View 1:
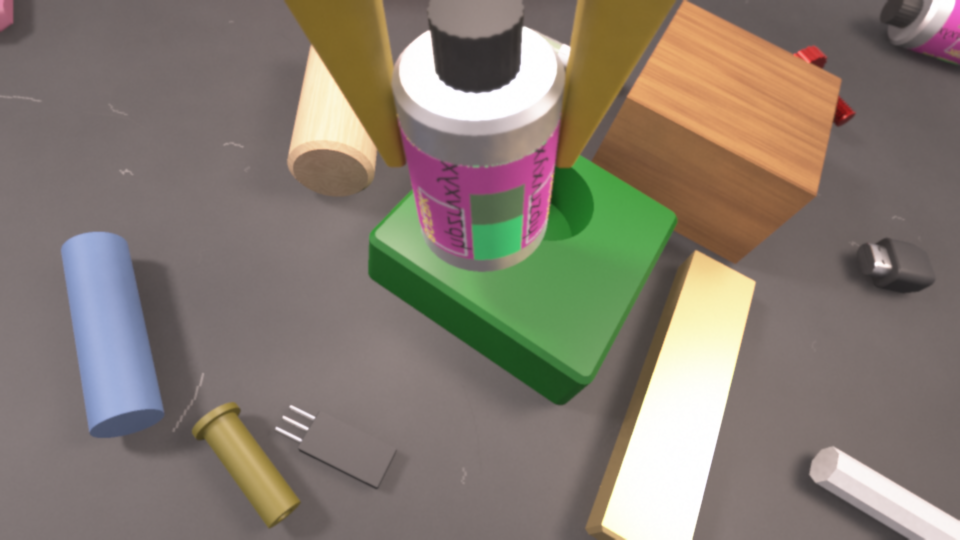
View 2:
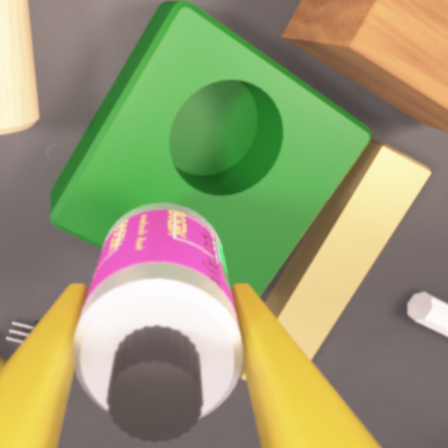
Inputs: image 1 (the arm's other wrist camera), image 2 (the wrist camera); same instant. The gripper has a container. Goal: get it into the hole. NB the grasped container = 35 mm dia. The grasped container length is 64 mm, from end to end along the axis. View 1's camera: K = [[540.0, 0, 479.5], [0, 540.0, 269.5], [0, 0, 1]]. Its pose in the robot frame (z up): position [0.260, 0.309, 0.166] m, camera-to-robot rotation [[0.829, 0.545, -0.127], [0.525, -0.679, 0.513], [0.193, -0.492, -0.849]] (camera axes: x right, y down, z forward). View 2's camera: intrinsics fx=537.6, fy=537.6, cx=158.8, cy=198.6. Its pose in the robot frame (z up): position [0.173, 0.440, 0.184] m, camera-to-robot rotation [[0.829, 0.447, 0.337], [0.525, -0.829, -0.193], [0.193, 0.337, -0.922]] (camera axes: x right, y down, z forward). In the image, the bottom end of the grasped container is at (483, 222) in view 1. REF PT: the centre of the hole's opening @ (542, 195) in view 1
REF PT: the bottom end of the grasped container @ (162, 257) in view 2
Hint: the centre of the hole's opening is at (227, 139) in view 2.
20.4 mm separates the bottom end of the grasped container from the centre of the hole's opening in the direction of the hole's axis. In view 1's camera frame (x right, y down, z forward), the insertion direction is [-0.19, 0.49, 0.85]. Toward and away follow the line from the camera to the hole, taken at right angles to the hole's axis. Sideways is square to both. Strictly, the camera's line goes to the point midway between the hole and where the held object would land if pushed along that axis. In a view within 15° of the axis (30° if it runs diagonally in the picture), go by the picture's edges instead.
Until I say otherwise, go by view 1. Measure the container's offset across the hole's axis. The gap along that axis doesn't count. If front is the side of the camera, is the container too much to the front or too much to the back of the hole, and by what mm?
Too much to the front, 36 mm.
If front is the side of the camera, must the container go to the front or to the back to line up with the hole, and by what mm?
To the back, 36 mm.
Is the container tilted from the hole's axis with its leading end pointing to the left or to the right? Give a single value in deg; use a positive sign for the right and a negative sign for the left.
13
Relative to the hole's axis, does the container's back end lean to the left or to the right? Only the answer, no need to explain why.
Left
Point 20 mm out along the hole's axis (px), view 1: (560, 156)
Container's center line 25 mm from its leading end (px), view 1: (481, 159)
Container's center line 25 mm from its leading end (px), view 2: (160, 298)
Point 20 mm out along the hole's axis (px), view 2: (249, 156)
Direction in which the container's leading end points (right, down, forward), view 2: [0.03, -0.31, 0.95]
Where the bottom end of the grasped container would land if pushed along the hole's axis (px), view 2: (150, 230)
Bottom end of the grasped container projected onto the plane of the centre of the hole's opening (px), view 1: (470, 259)
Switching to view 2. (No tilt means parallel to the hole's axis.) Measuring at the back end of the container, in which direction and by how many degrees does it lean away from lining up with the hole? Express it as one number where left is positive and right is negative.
+13°
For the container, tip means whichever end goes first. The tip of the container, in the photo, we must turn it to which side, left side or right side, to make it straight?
left
